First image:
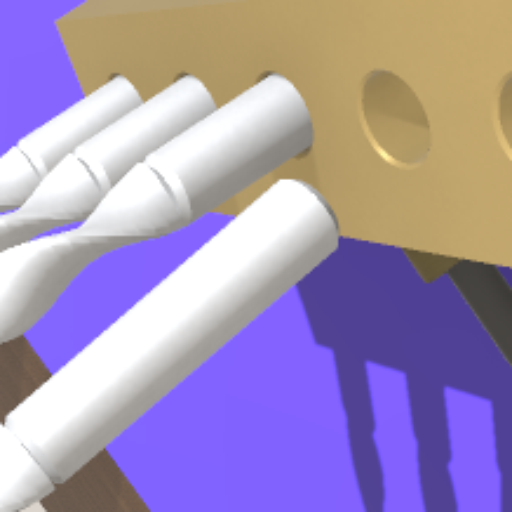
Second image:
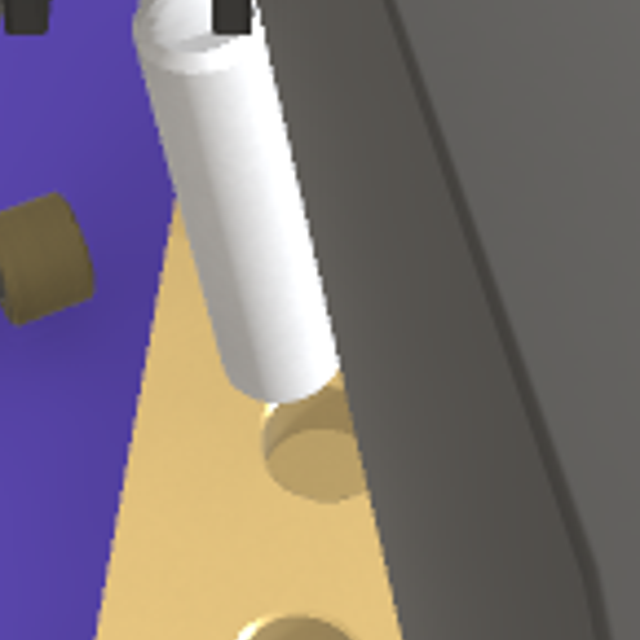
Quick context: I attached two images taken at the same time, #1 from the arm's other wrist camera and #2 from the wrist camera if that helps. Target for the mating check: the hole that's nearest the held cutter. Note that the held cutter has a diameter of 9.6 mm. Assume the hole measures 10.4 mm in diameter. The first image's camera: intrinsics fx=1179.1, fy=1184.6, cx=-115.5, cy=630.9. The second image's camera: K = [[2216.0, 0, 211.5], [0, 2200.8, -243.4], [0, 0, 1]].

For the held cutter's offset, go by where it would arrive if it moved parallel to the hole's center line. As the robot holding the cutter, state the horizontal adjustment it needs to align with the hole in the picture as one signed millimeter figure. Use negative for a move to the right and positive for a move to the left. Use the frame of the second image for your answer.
-3.5 mm
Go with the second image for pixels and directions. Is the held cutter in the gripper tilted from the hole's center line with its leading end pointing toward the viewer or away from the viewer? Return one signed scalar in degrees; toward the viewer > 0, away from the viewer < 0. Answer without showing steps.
1
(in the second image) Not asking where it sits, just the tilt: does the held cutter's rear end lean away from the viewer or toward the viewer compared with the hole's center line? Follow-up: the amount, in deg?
1 deg away
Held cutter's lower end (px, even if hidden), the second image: (283, 356)
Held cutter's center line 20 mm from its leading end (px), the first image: (168, 334)
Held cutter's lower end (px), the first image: (313, 209)
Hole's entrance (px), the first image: (392, 120)
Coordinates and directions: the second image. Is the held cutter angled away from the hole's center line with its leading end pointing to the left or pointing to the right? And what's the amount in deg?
9 deg right
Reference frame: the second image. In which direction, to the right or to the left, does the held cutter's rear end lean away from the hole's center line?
Left
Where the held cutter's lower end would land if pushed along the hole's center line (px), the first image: (401, 151)
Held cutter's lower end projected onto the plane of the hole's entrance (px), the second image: (282, 435)
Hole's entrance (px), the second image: (325, 439)
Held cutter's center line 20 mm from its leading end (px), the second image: (245, 197)
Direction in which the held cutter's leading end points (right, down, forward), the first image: [0.76, -0.65, -0.07]
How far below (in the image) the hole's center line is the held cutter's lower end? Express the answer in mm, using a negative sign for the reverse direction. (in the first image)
3.3
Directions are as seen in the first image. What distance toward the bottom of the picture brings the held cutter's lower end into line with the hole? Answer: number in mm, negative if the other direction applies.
-3.3
